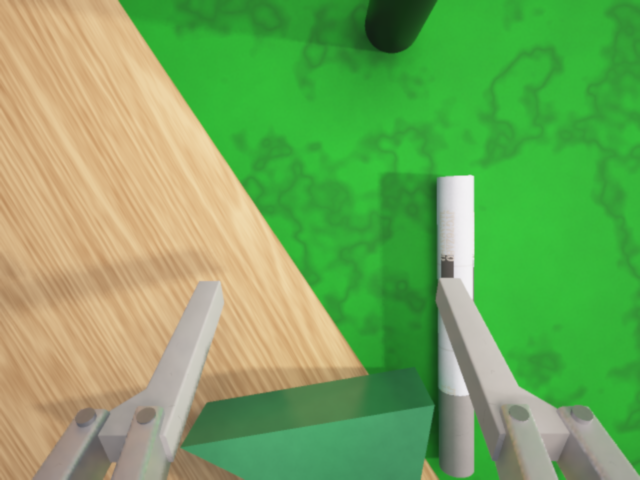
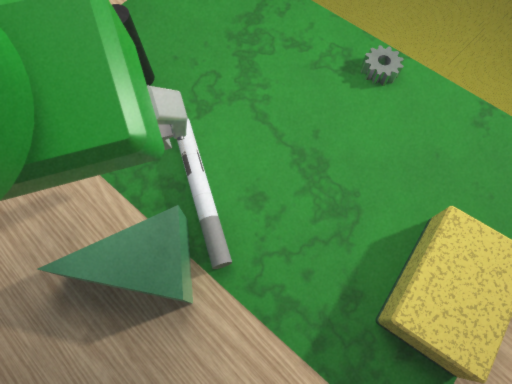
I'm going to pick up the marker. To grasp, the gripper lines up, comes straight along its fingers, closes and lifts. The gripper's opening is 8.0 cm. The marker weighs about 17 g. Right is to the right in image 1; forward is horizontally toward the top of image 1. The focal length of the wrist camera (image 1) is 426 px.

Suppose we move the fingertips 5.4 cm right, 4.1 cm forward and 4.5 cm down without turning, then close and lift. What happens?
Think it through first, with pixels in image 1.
Open fingertips: (360, 186) and (533, 183)
Their height above the table: 0.4 cm
Way in: clear.
The fingers overlap it by 1.6 cm from their tips.
Width at the pads: 1.5 cm
Once gripped, the pads press on it head-on.
Weight: about 17 g
Center of mass: (455, 327)
The pads can hold that.
Answer: It's held firmly, and lifts cleanly.
